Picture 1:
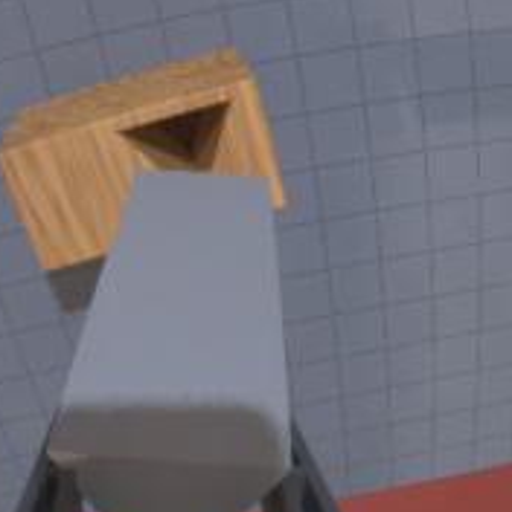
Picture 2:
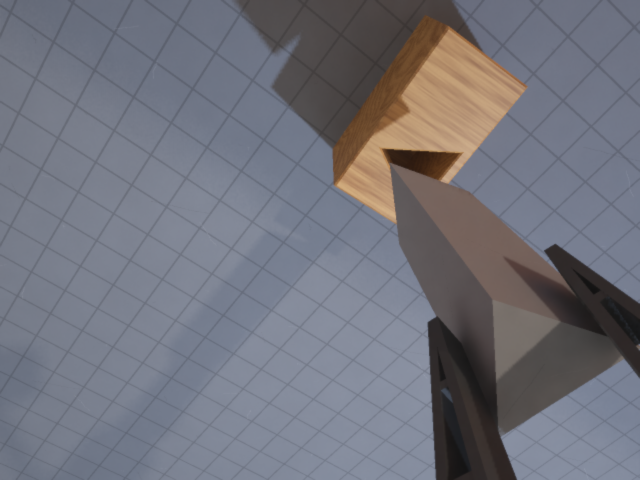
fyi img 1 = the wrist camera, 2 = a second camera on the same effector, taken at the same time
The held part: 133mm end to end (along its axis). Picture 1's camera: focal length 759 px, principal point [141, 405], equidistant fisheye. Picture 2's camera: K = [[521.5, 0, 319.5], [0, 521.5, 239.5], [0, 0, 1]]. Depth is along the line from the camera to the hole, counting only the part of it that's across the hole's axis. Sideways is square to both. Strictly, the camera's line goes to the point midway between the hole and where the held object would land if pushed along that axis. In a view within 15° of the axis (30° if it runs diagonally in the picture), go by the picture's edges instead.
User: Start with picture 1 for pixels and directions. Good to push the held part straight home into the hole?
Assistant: Not yet. Tilt the held part's rear end 7° right, pivoting on its leading end. Twist it 17° counterclockwise, as seen from its rear end. Move the held part 2.3 mm left and 6.6 mm toward the camera. Then push it straight in.
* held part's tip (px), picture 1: [200, 206]
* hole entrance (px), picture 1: [183, 147]
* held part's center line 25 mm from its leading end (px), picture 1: [196, 240]
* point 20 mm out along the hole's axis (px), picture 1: [186, 164]
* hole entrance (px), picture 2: [417, 172]
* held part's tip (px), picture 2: [419, 200]
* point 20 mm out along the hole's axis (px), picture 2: [423, 186]
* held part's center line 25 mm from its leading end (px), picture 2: [432, 217]
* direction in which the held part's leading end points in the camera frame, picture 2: [-0.06, -0.38, 0.92]
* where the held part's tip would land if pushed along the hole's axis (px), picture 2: [406, 168]
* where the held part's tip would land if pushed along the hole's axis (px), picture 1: [192, 162]
